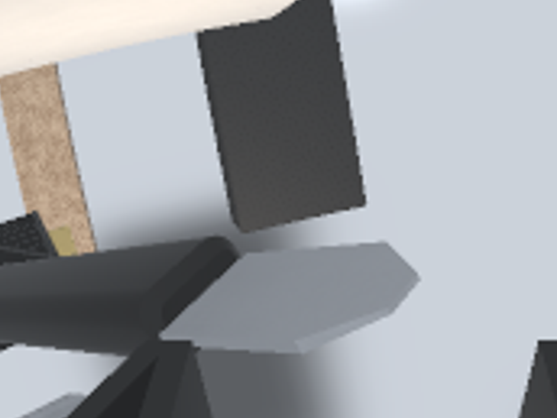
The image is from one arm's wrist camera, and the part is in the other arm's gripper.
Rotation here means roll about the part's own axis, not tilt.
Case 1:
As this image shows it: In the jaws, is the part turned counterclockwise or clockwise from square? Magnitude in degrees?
18° counterclockwise
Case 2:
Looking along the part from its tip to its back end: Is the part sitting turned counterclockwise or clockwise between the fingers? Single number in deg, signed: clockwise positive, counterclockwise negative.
-18
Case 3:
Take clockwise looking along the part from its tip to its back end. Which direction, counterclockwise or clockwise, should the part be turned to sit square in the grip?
clockwise
